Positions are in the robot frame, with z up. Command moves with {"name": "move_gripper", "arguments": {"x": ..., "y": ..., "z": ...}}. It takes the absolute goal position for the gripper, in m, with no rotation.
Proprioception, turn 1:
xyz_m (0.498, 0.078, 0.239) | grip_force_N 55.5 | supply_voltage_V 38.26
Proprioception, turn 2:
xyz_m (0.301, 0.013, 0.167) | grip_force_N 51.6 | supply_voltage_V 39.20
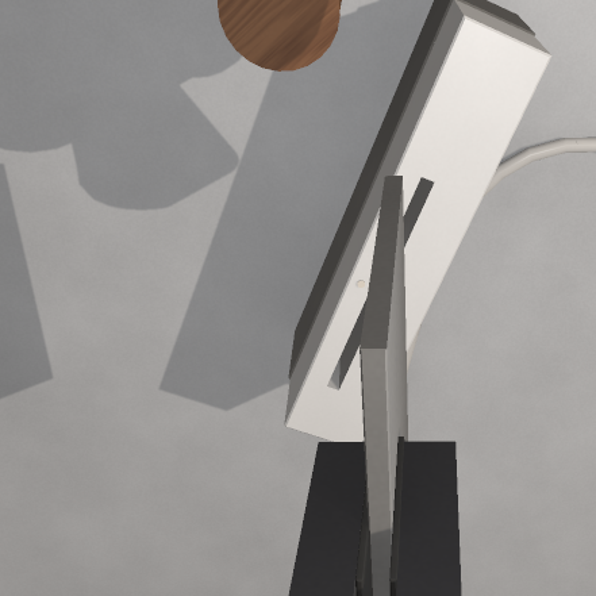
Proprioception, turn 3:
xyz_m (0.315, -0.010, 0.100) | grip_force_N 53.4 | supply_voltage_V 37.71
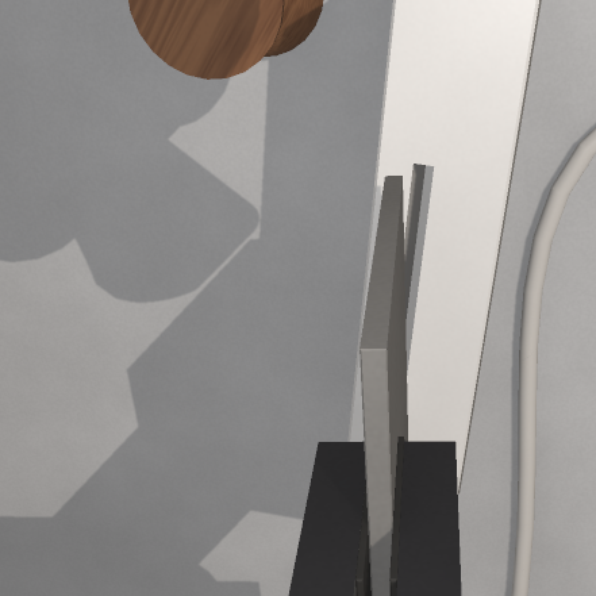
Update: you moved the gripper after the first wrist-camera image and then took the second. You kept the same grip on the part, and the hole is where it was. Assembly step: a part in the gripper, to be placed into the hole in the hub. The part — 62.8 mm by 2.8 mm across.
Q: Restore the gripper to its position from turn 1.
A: {"name": "move_gripper", "arguments": {"x": 0.498, "y": 0.078, "z": 0.239}}
